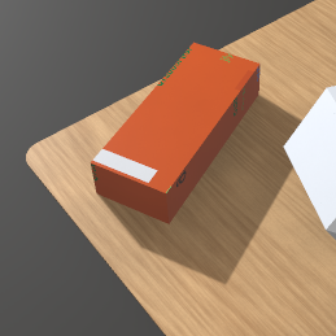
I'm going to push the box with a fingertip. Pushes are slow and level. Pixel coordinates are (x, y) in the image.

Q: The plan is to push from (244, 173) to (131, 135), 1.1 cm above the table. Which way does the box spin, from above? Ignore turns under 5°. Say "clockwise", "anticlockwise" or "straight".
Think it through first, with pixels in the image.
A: In the image, it goes mostly left.
The center of mass is at (182, 125).
The push's line passes below the center of mass.
Pushing left, below the center of mass, turns it clockwise.
Answer: clockwise
